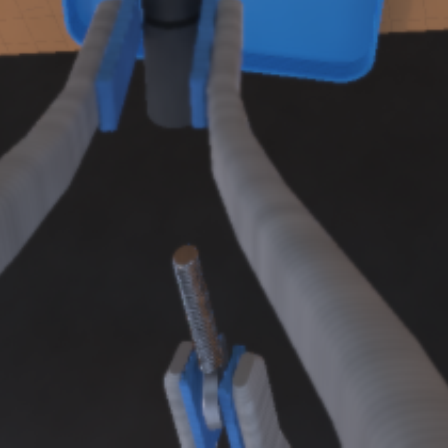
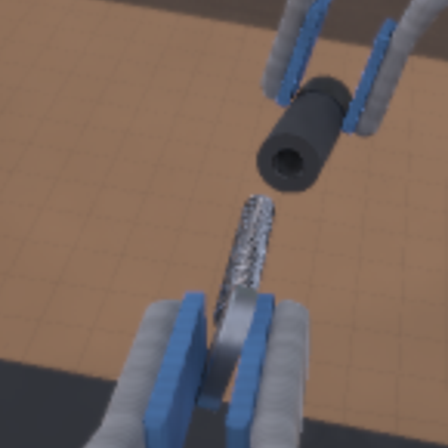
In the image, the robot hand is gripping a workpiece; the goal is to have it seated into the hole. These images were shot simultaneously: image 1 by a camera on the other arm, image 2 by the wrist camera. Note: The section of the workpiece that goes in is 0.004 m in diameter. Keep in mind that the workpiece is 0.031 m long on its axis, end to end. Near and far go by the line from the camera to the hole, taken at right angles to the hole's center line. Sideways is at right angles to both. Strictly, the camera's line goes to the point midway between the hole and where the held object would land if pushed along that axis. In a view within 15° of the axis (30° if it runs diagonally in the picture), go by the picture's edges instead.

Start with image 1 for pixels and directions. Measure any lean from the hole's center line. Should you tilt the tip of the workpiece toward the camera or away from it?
toward
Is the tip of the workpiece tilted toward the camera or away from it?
away
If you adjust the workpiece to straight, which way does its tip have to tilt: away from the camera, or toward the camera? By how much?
Toward the camera, 2 degrees
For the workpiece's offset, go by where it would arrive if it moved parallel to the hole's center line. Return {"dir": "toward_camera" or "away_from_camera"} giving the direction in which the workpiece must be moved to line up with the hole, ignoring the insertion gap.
{"dir": "away_from_camera"}
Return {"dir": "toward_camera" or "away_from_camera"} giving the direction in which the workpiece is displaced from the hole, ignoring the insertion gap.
{"dir": "toward_camera"}
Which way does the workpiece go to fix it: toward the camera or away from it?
Away from the camera, 5.6 mm.
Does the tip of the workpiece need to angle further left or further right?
Further right
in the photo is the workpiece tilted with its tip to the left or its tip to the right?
left
